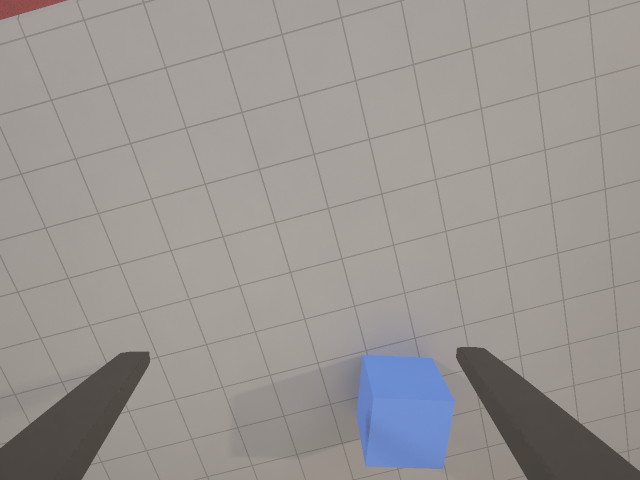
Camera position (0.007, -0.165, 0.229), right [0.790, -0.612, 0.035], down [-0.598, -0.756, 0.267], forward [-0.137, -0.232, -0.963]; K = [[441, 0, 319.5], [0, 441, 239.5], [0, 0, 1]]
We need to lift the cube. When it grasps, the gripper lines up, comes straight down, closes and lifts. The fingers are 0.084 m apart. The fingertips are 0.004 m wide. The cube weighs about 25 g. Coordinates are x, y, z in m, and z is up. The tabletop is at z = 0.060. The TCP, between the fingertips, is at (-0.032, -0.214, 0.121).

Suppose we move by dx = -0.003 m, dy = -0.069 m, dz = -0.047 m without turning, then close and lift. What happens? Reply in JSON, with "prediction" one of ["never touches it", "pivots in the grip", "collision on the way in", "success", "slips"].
{"prediction": "success"}

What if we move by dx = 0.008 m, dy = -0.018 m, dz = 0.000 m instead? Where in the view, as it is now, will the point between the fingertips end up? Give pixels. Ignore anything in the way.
(365, 384)
